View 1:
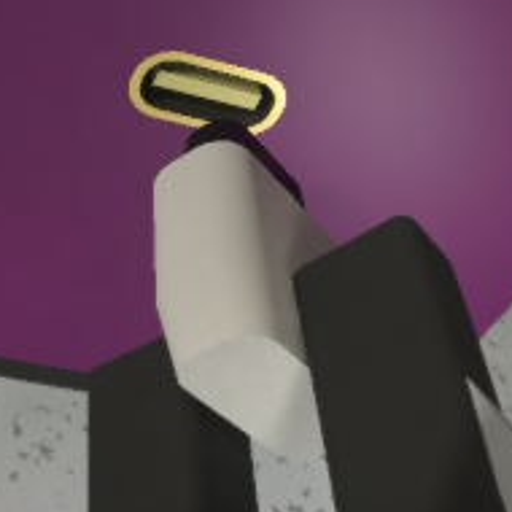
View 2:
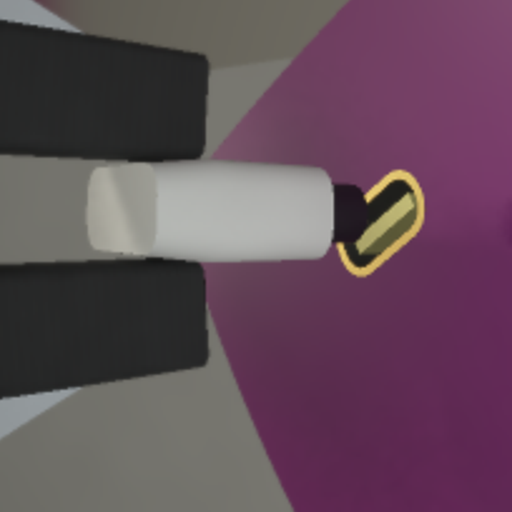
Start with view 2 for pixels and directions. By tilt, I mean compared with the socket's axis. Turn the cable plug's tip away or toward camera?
away

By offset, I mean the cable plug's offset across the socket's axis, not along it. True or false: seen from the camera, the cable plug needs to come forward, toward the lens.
False

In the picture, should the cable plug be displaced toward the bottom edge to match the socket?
Yes

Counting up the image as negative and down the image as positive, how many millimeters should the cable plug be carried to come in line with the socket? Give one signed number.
+1.3 mm

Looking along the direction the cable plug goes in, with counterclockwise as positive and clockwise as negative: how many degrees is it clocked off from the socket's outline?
-31.8°

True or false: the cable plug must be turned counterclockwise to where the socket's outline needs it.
True
